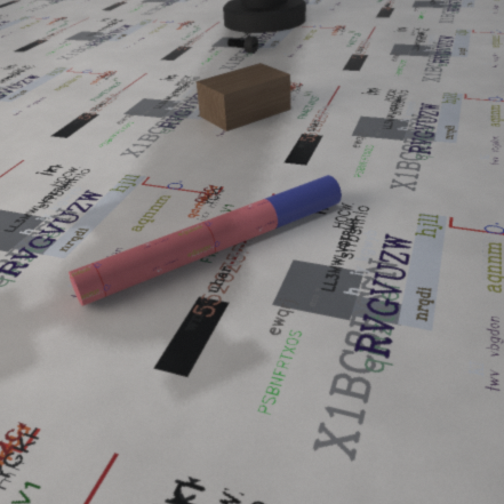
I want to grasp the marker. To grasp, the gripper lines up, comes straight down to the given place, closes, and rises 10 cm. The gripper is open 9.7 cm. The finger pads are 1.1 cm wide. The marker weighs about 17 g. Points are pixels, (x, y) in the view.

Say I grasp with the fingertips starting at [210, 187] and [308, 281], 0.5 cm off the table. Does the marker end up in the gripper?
Yes
